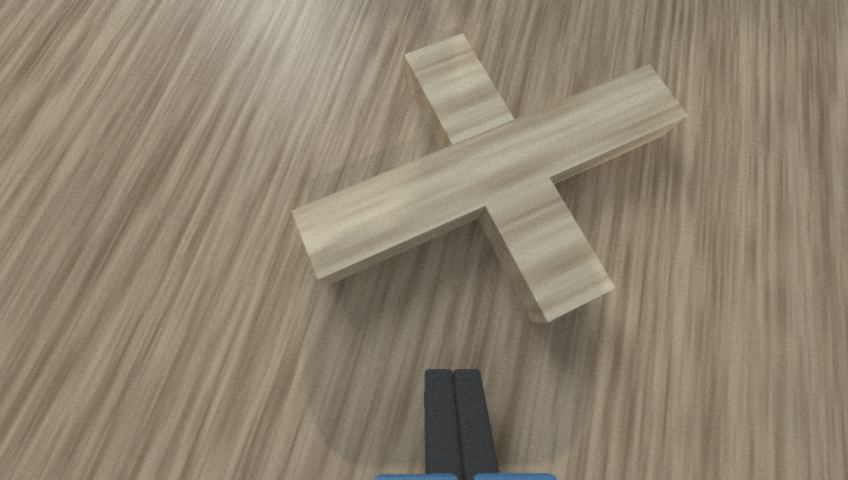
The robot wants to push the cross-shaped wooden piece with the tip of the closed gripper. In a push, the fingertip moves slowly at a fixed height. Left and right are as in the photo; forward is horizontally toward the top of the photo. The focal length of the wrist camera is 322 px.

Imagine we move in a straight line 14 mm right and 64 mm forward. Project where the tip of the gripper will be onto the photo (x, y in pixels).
(489, 179)

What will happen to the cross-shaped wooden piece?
It slides along with almost no turn.

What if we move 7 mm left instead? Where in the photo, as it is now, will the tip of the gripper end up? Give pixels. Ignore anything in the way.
(425, 383)

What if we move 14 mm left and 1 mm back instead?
(402, 385)

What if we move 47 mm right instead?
(613, 383)
